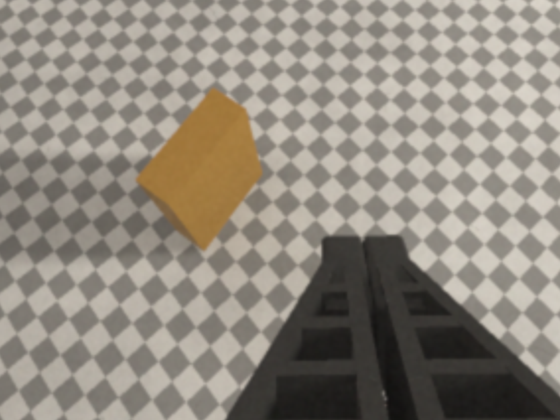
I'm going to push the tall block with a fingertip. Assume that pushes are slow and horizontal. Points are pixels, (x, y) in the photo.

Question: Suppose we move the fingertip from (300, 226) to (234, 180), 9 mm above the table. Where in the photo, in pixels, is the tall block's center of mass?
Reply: (208, 176)

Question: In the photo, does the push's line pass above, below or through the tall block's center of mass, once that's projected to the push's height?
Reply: Above it

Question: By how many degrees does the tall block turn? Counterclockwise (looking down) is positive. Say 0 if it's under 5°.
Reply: 15
